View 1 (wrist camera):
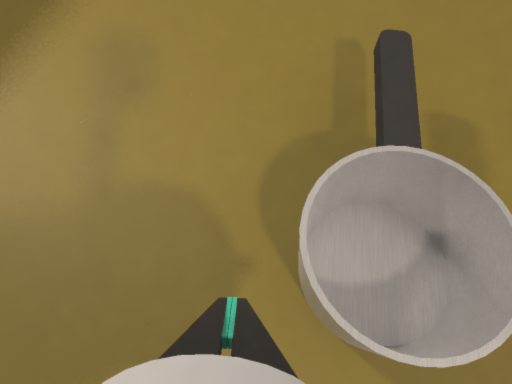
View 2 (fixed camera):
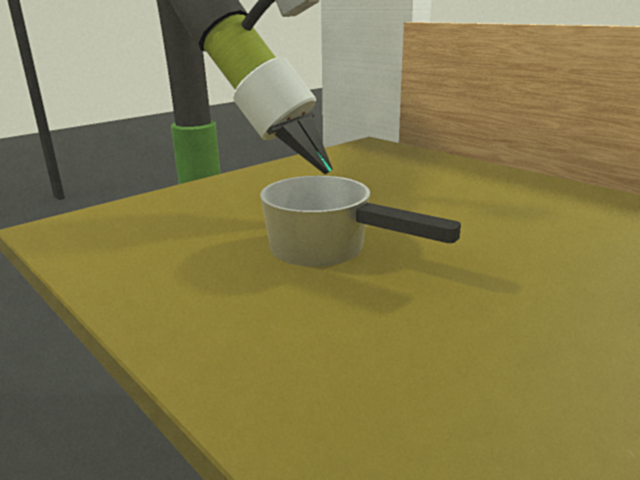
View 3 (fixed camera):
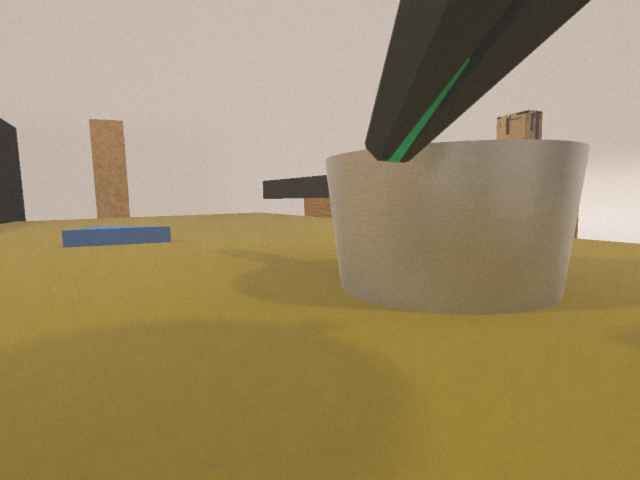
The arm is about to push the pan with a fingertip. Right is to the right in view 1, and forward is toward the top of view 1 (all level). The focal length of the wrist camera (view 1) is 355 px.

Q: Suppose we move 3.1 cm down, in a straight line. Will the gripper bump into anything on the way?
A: No

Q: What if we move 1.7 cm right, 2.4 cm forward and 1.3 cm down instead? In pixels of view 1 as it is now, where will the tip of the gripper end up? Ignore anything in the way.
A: (265, 261)

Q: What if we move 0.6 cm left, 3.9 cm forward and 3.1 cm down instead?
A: (226, 243)

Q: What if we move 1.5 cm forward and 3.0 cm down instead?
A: (235, 282)

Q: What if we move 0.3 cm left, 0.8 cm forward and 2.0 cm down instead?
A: (230, 291)
